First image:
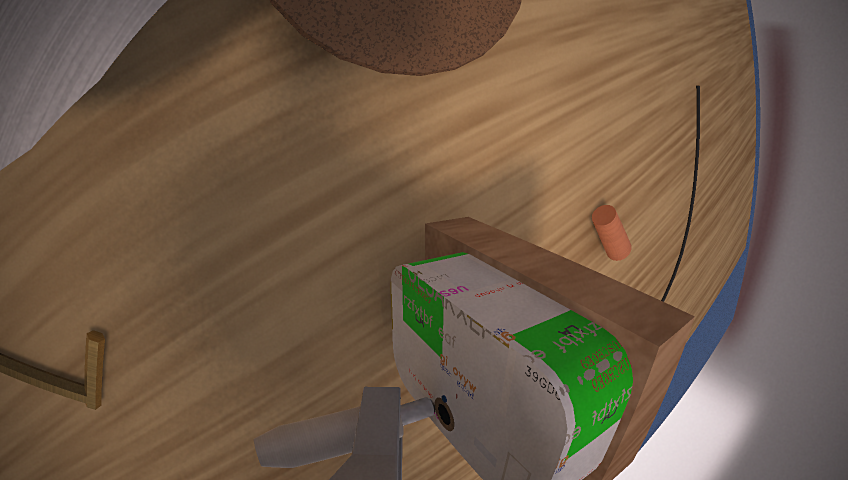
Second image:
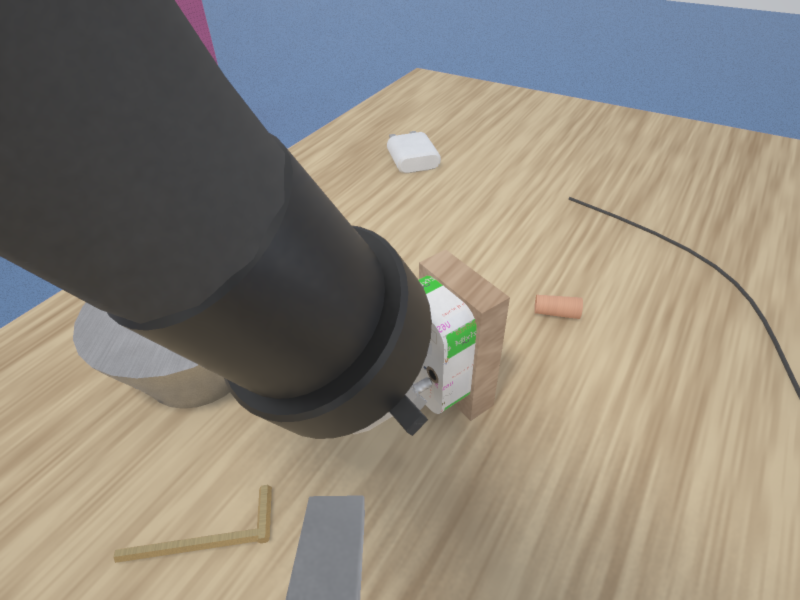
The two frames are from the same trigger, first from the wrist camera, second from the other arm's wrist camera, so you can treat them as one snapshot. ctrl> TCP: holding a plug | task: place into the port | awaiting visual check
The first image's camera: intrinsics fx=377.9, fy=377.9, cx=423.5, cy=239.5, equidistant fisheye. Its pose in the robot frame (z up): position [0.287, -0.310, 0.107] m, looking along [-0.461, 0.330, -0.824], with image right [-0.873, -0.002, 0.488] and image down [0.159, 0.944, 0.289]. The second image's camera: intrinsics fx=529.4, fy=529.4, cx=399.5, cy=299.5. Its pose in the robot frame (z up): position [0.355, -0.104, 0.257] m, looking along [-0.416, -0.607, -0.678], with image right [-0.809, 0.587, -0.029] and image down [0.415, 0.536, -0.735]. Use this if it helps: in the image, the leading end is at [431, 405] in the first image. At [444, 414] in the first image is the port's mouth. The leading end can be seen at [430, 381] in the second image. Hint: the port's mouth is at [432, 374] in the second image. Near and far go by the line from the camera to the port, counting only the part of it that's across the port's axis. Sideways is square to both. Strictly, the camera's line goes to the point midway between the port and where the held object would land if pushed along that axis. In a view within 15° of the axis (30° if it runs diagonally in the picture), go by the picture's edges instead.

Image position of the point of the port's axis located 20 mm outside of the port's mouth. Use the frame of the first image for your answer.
[374, 440]
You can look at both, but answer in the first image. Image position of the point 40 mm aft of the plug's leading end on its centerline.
[285, 446]
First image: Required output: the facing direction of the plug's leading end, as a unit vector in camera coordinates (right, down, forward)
[0.88, -0.12, 0.45]
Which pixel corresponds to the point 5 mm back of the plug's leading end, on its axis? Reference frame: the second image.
[422, 385]
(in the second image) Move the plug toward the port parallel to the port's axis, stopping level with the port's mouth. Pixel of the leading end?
[432, 379]
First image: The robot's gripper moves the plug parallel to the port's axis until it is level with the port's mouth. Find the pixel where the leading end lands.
[435, 403]
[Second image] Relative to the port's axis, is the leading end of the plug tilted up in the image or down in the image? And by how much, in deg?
Down, 1°
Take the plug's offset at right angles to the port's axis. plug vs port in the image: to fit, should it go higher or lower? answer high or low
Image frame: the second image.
high
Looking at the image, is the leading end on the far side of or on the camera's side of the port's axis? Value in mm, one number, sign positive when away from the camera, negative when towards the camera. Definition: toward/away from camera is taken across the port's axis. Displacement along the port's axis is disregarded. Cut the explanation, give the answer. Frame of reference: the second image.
4
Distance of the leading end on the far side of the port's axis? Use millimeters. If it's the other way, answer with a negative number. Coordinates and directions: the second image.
4
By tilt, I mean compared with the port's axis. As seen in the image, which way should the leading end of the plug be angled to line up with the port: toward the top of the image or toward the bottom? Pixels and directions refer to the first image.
top
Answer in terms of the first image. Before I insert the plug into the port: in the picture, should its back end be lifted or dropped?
Dropped
